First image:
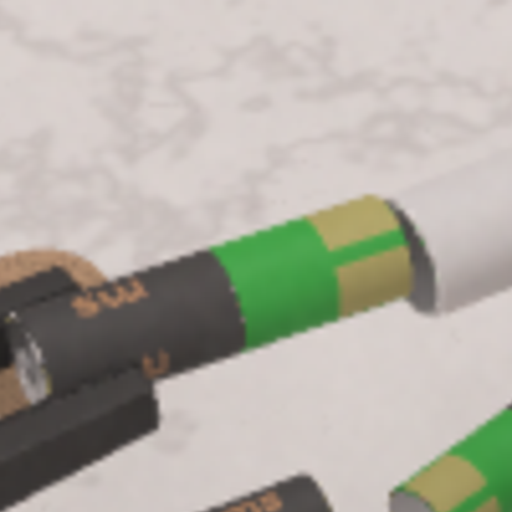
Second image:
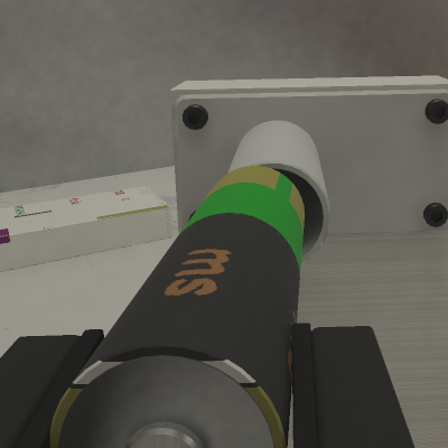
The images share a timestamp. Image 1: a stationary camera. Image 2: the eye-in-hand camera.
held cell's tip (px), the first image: (389, 245)
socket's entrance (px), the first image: (407, 259)
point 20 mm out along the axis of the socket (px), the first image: (301, 302)
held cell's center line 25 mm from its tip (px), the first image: (252, 291)
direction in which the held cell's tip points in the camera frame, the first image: [0.93, -0.30, 0.22]
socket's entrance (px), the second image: (272, 217)
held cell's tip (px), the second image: (255, 213)
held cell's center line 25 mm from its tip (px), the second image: (237, 263)
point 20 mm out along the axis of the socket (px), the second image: (269, 260)
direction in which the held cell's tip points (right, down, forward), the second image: [0.00, -0.14, 0.99]
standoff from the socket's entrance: 2 mm
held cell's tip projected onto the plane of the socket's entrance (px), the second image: (255, 210)
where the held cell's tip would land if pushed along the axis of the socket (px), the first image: (397, 242)
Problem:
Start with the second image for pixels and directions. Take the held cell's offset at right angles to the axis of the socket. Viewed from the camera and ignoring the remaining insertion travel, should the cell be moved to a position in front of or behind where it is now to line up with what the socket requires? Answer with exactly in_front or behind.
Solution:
behind
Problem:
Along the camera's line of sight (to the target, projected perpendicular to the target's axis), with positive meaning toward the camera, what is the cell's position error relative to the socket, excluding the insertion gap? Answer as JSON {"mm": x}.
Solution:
{"mm": 1}
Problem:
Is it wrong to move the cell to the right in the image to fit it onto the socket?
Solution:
No
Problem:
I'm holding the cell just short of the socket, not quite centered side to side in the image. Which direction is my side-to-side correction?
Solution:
Rightward.
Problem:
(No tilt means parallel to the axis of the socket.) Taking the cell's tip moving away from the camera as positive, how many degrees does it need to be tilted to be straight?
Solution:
-2°
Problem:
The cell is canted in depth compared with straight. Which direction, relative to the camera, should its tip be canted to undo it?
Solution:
Toward the camera
